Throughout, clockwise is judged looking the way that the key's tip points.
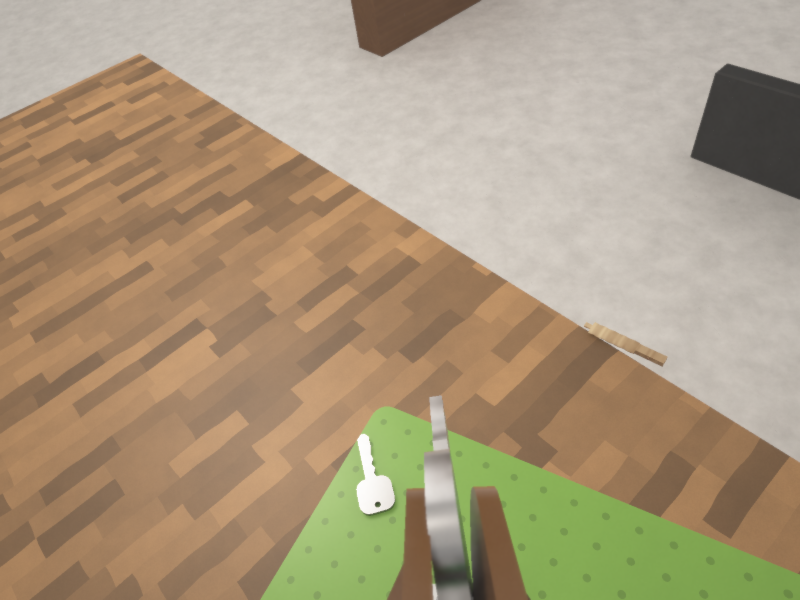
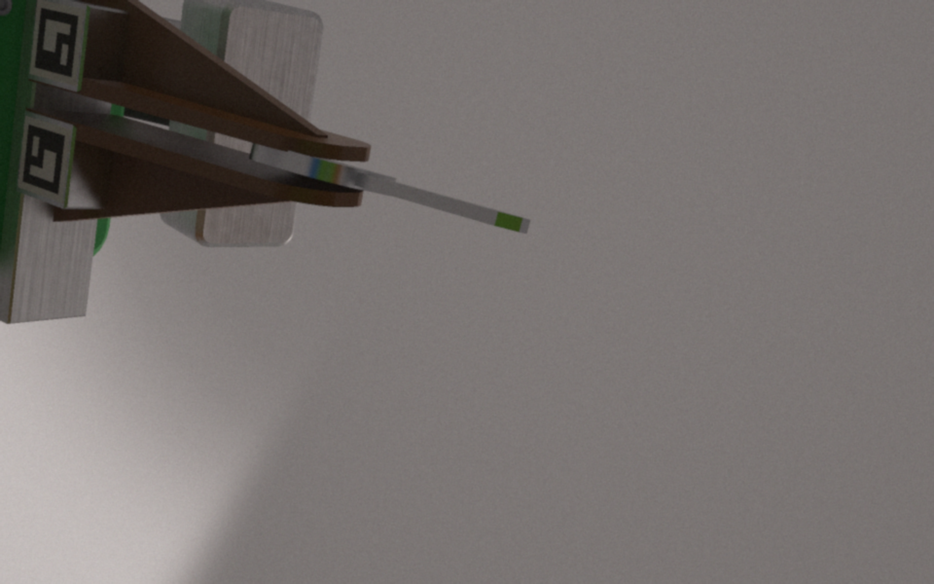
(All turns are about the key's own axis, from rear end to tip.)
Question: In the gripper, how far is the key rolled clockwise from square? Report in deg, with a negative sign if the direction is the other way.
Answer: -7
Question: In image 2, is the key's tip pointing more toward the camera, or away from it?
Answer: toward
